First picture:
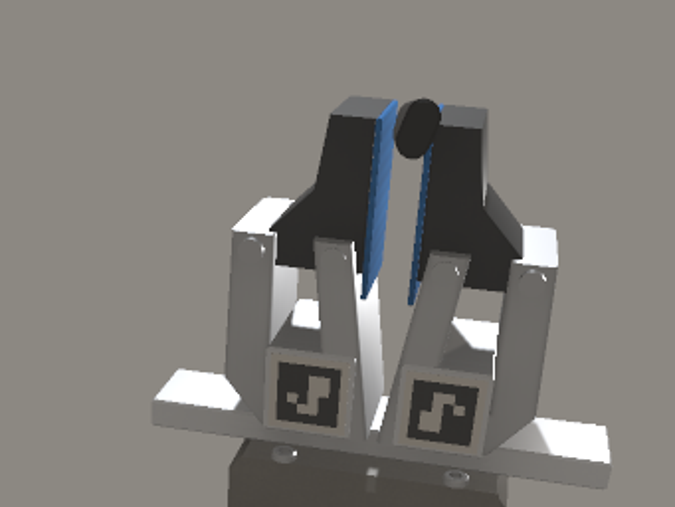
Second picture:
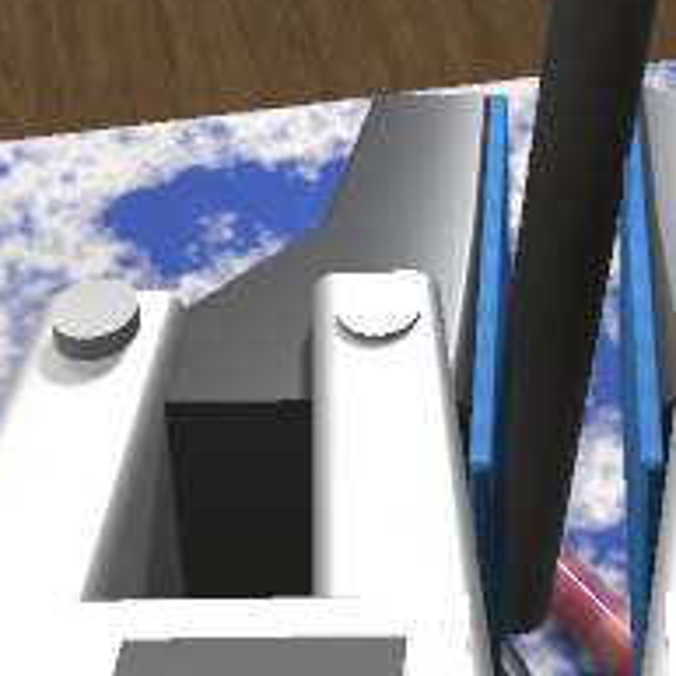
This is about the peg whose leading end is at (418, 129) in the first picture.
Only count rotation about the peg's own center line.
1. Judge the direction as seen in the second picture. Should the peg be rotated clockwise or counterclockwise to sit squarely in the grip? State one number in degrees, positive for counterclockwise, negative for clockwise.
-18
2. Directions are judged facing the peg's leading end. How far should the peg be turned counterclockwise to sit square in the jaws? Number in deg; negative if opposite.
+18
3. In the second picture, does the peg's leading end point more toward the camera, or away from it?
Away
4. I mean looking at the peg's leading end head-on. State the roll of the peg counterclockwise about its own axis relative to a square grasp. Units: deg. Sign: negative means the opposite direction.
-18
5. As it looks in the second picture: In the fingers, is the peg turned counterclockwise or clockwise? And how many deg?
18° counterclockwise
